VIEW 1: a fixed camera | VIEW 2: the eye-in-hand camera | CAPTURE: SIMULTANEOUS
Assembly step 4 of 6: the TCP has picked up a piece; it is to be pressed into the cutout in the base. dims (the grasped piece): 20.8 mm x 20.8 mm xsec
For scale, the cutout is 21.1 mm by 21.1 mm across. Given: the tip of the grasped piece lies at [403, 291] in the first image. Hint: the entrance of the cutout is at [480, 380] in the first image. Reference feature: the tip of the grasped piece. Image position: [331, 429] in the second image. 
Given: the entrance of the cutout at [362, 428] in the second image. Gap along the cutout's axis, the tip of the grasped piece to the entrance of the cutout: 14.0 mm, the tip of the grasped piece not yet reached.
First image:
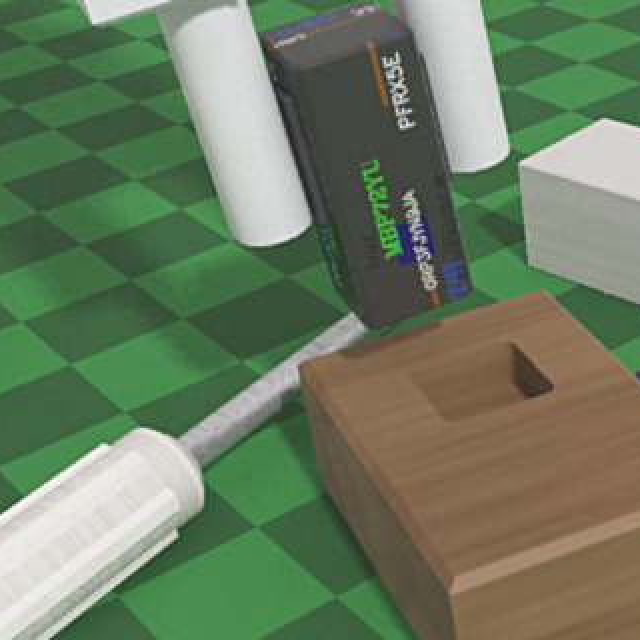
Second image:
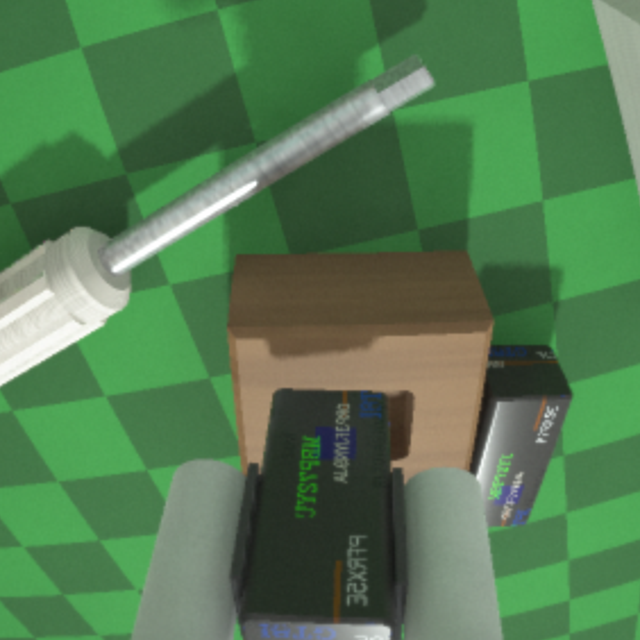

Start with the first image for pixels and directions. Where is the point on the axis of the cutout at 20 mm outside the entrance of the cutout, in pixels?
[467, 281]

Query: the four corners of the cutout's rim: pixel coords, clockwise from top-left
[405, 371], [510, 339], [558, 389], [448, 425]

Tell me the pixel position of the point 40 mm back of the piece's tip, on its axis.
[346, 79]

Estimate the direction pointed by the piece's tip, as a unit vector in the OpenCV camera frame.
[0.16, 0.79, 0.60]

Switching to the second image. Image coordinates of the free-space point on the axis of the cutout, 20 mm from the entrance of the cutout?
[371, 500]

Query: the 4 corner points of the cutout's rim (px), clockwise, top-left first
[312, 393], [415, 390], [408, 459], [313, 463]

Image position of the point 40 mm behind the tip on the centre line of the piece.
[320, 611]

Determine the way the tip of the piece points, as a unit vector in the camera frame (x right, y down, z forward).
[0.00, -0.43, 0.90]

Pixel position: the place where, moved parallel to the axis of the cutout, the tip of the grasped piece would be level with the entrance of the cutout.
[327, 380]

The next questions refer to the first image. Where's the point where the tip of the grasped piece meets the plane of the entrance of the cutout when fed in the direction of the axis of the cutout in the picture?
[414, 358]

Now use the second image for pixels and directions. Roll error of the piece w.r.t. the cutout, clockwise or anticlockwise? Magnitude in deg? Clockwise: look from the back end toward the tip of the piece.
Anticlockwise, 0.4°

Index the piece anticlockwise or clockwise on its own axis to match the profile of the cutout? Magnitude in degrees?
Clockwise, 0.4°

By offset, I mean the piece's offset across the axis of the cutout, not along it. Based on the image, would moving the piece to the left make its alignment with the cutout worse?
Yes

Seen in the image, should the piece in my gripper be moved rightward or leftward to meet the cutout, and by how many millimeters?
Rightward, 6.2 mm

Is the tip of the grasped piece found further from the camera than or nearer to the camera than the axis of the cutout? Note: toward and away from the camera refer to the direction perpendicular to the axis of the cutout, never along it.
Nearer

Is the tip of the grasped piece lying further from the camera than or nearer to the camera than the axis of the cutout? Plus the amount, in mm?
Nearer, 14.5 mm

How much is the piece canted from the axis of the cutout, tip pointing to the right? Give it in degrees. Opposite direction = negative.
+5.1

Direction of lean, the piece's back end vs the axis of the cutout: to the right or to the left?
Left

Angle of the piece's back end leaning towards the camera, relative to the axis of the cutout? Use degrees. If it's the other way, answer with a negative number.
+1.2
